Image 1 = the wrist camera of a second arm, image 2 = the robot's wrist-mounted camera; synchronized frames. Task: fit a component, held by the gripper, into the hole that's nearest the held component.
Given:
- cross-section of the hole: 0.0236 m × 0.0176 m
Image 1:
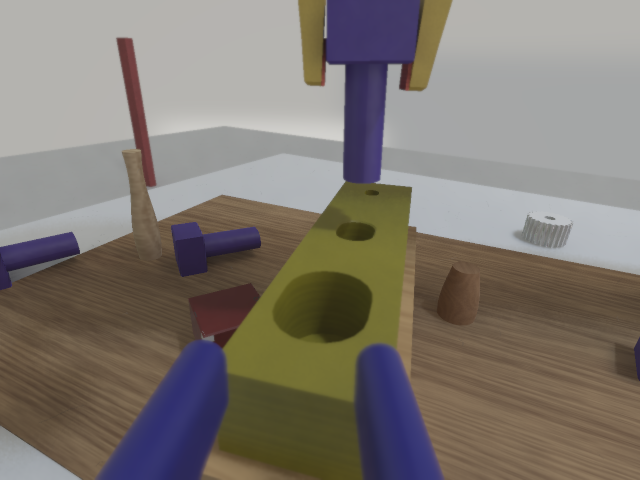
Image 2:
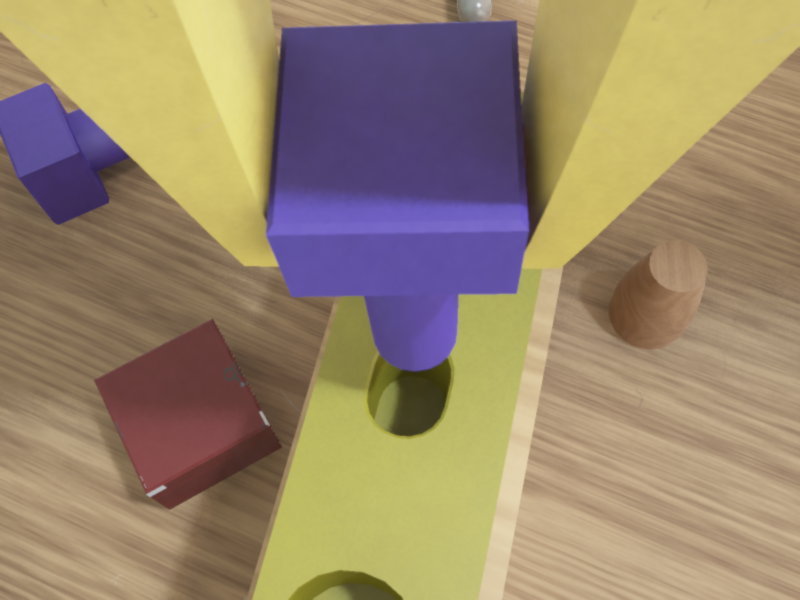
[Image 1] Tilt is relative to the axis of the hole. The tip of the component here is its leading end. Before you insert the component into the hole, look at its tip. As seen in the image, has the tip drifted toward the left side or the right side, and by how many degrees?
The right side, 2 degrees
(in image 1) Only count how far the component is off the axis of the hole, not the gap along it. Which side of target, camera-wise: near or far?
Far.
